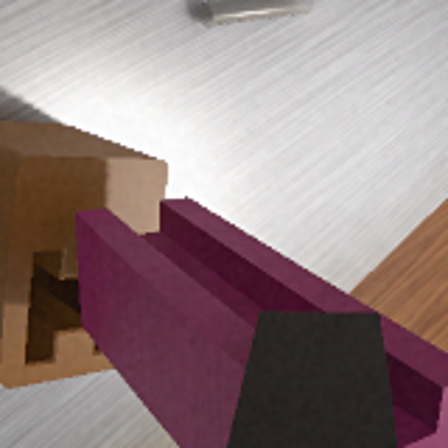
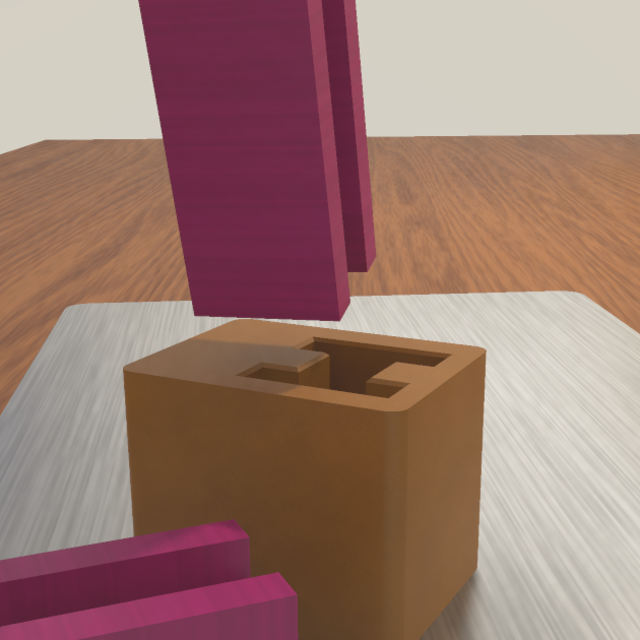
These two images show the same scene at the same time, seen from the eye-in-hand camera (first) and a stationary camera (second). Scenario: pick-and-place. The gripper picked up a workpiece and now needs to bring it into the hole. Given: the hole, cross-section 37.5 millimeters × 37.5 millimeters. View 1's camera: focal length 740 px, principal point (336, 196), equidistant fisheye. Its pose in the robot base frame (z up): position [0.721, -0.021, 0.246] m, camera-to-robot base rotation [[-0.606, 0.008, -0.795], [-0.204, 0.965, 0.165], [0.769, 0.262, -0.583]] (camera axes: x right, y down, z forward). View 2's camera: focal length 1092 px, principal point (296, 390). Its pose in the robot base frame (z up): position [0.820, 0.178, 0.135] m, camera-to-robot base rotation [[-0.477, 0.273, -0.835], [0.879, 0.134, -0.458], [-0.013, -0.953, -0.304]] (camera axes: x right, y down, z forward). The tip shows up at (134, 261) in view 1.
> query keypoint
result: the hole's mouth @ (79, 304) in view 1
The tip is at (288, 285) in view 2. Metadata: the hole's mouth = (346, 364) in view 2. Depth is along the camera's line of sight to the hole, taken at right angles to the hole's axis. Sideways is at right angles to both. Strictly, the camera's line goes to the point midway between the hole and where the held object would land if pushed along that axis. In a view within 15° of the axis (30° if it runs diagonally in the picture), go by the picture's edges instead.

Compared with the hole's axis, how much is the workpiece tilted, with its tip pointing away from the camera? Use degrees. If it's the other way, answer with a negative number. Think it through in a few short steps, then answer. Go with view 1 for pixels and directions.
Tip at (134, 261)
50 mm back along its center line: (211, 329)
If it were straight, that would be at (248, 322)
The difference has a component of 24.4 px nearer to the camera
At about 2.48 px/mm, that's 24.4 / 2.48 = 9.8 mm
Its rear end leans asin(9.8 / 50) = 11° that way, so its tip points further from the camera
So: 11
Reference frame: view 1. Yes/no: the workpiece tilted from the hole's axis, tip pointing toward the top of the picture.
Yes
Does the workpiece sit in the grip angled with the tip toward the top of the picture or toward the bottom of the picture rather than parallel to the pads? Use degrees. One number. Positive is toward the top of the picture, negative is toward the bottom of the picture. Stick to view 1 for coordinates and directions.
5
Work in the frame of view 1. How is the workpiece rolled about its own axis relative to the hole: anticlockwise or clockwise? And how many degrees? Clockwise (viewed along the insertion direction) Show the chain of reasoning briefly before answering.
Across its tip, its midline runs from (78, 271) to (188, 251)
Matched to the hole, that would run from (78, 260) to (187, 261)
So it's rolled about 11° anticlockwise
So: Anticlockwise, 11°
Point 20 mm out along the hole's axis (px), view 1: (114, 328)
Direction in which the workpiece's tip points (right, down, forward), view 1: [-0.60, -0.27, 0.75]
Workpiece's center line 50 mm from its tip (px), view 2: (263, 86)
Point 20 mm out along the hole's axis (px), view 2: (347, 283)
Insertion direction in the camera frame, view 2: [0.01, 0.95, 0.30]
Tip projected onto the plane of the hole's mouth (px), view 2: (289, 347)
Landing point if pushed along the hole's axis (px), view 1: (105, 244)
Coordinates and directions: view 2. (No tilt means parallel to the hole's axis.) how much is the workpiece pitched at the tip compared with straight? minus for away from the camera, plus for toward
-13°
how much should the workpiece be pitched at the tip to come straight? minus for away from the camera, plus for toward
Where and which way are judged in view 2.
+13°
